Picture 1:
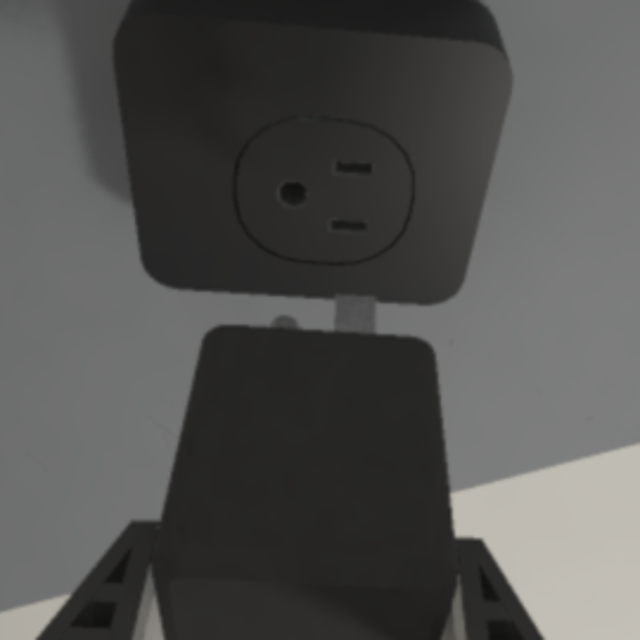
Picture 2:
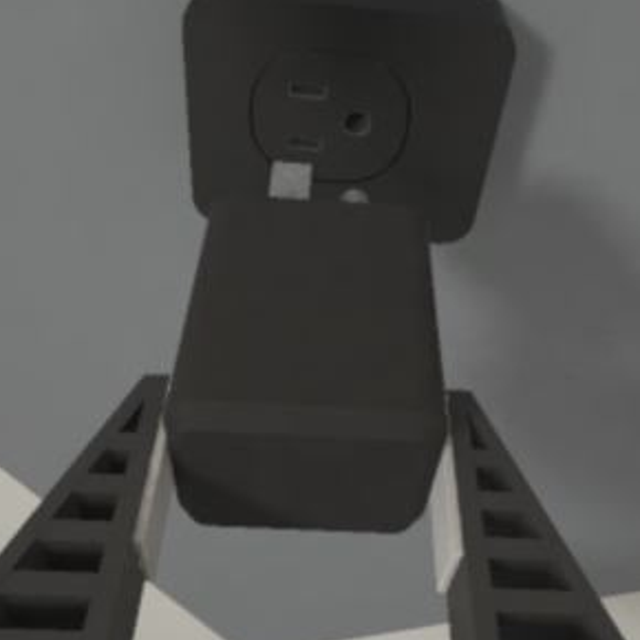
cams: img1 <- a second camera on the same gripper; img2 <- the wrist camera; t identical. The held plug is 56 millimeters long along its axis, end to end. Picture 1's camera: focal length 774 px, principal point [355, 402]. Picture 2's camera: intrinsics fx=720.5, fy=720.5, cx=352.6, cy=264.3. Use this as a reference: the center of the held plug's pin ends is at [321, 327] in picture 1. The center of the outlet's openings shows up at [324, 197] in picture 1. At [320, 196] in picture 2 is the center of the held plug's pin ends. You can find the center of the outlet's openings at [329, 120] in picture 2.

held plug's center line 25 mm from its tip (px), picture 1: [314, 438]
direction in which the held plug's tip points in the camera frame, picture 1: [0.01, -0.70, 0.72]
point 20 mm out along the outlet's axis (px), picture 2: [324, 172]
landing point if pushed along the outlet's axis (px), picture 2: [329, 106]
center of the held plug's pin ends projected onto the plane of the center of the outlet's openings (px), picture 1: [324, 211]

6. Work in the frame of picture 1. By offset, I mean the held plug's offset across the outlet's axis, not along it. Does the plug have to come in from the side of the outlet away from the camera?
Yes

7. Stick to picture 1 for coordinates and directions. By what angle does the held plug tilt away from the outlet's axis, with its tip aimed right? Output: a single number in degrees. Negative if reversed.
1.3

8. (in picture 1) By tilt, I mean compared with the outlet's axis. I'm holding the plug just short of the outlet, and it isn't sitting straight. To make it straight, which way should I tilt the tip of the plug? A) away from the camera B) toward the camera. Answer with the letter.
B

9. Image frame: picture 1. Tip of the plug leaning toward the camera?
No

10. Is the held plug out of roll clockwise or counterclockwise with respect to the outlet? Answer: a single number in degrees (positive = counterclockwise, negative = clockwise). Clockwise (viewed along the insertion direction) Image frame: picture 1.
0.9

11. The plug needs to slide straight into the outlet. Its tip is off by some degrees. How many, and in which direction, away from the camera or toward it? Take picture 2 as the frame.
3.6 degrees, toward the camera.

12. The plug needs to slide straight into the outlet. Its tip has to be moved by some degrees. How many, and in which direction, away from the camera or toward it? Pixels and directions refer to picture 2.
3.6 degrees, away from the camera.
